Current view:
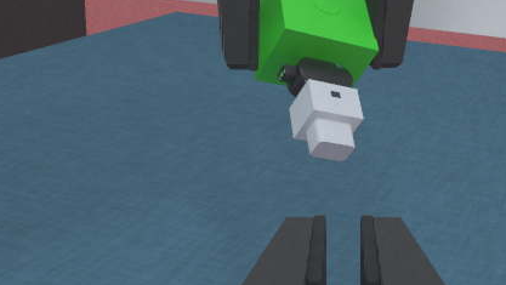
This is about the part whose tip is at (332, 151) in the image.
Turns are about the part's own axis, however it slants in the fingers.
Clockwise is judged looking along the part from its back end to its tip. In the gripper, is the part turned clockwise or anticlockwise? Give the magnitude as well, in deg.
Anticlockwise, 18 deg

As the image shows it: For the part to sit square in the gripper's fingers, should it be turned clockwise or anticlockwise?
Anticlockwise

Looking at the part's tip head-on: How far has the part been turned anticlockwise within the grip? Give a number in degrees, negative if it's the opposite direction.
-18

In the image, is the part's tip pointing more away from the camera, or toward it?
Toward

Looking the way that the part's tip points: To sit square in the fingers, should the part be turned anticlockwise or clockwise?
Clockwise
